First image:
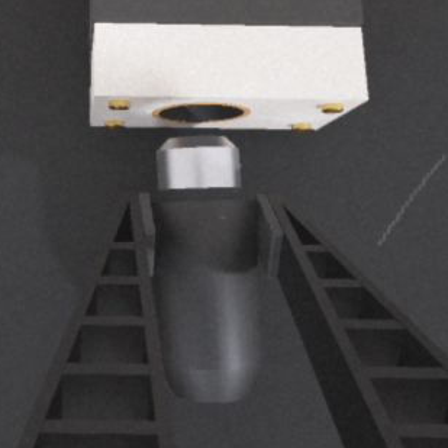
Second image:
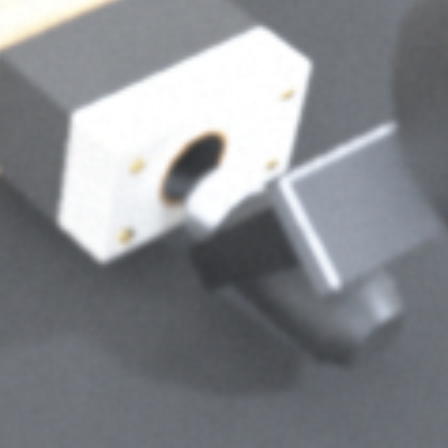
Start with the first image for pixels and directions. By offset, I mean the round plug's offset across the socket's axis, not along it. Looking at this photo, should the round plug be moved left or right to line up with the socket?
It should be moved right.
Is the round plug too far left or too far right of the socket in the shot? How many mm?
Left, 1.2 mm
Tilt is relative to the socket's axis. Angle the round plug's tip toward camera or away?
away
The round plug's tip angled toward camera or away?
toward
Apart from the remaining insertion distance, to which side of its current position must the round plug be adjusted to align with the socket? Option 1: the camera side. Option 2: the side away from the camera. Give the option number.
1
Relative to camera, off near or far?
Far
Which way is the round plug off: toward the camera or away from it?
Away from the camera, 3.2 mm.
